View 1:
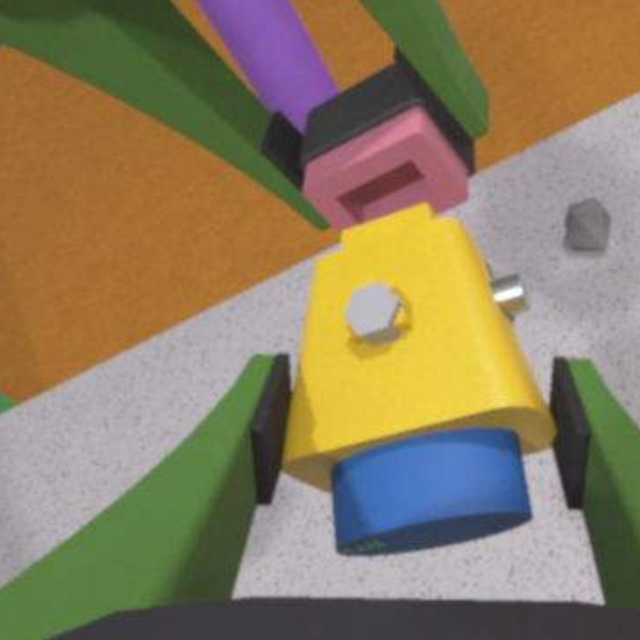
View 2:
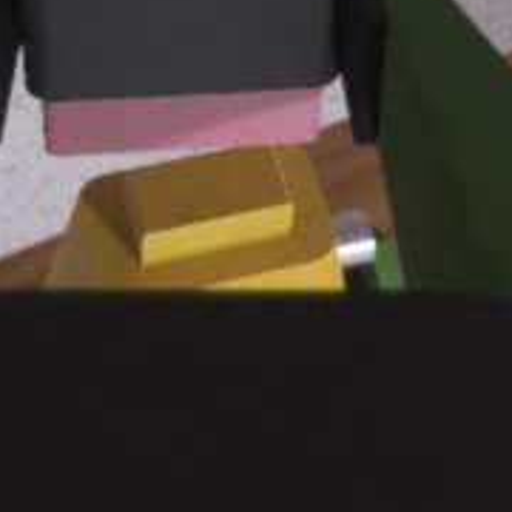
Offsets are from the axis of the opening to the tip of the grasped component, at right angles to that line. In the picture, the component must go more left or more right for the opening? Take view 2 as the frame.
More left
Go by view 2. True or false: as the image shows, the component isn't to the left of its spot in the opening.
True
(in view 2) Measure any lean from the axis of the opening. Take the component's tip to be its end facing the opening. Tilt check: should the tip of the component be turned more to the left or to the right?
left
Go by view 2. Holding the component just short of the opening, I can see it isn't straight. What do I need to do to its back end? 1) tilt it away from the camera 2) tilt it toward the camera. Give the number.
2
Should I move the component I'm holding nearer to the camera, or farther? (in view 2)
I should move it farther.
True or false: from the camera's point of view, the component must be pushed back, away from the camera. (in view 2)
True
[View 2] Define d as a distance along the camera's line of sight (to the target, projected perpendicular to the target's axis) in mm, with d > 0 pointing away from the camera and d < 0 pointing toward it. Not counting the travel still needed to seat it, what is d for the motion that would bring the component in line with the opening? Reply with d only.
1.5
